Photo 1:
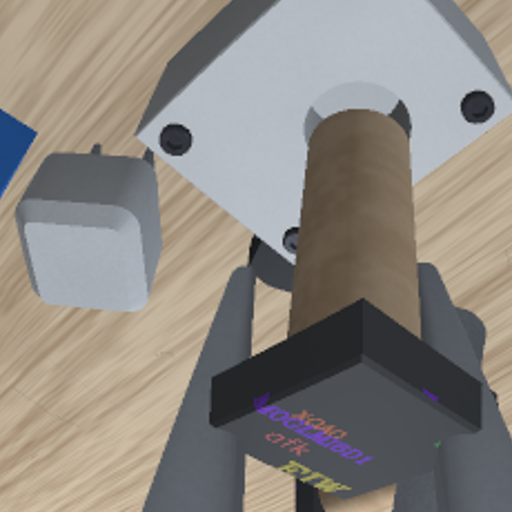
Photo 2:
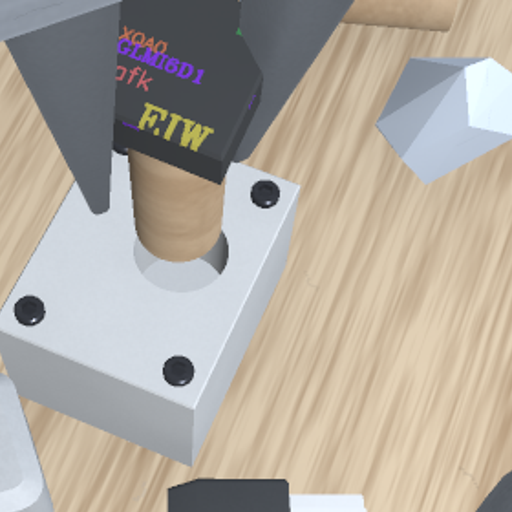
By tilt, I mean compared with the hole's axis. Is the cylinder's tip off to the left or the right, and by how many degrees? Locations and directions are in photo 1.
The right, 4°
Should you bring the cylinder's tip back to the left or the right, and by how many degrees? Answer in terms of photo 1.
The left, 4°
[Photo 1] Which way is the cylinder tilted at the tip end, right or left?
Right
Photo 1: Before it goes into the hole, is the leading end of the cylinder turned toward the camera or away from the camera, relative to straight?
toward
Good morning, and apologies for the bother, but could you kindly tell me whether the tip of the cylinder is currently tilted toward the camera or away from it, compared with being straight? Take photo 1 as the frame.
Toward
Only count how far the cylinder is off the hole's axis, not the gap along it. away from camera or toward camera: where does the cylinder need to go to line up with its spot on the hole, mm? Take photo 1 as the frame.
away from camera, 1 mm
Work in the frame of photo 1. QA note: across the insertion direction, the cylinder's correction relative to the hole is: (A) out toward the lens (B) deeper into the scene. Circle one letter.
B
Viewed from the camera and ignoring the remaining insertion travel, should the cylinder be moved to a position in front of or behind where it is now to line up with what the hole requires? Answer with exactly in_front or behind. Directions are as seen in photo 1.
behind
